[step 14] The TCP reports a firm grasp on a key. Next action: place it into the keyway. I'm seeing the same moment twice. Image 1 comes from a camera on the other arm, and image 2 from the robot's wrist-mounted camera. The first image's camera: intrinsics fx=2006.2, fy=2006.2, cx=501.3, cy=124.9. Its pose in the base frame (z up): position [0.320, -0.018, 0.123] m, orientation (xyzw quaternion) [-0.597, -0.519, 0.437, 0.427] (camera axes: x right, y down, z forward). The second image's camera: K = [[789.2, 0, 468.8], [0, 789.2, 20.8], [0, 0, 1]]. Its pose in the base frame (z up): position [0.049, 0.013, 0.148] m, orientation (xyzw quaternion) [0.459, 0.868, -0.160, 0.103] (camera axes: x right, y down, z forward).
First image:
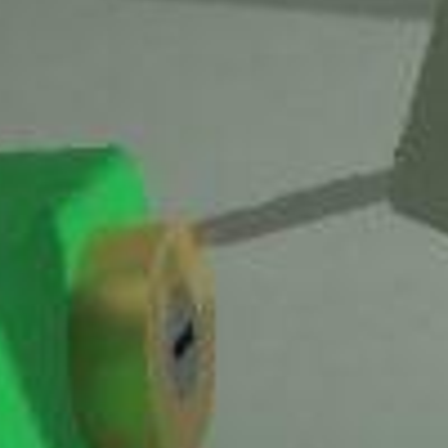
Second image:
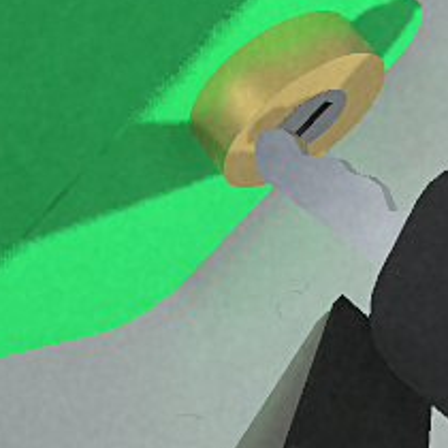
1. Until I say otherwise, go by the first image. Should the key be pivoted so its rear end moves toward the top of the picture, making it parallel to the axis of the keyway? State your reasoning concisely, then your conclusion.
Tip at x=191, y=236
20 mm back along its center line: x=348, y=193
If it were straight, that would be at x=351, y=230
The difference has a component of 38.7 px toward the top of the picture
At about 8.14 px/mm, that's 38.7 / 8.14 = 4.8 mm
Its rear end leans asin(4.8 / 20) = 14° that way, so its tip points toward the bottom of the picture
Answer: no
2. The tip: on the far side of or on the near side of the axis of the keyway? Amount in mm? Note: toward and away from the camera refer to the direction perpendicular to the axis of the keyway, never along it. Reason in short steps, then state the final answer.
The first image: tip at x=191, y=236, keyway at x=183, y=342
The second image: tip at x=263, y=138, keyway at x=309, y=122
Let g be the gap along the axis, d the offset away from the first image's camera, and s the offset downward in the first image
s ≈ -13.0 mm
In the first image it looks 1.2 mm out along the axis: 0.96 g + 0.28 d + 0.01 s = 1.2
In the second image it looks -6.4 mm across the axis (right is positive): 1.0 d + 0.03 s = -6.4
Solving: g = 3.1 mm, d = -6.0 mm
Answer: near side, 6.0 mm
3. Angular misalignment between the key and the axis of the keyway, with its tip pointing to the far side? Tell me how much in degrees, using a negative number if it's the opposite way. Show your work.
If it were straight, the key would be seen about 74° from end-on
It's seen about 89° from end-on
Its rear end leans 89 - 74 = 15° to the far side, so its tip points to the near side
Answer: -15
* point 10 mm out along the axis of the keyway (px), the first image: x=261, y=339
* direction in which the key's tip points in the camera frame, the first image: [-0.95, 0.26, -0.15]
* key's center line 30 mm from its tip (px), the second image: x=421, y=249
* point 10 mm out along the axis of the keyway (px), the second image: x=346, y=168
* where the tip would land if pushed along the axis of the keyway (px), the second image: x=251, y=122
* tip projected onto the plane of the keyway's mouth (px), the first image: x=166, y=237
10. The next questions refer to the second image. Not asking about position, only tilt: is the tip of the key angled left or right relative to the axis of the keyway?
left
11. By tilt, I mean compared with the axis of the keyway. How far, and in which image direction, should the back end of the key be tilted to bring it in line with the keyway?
14° to the left
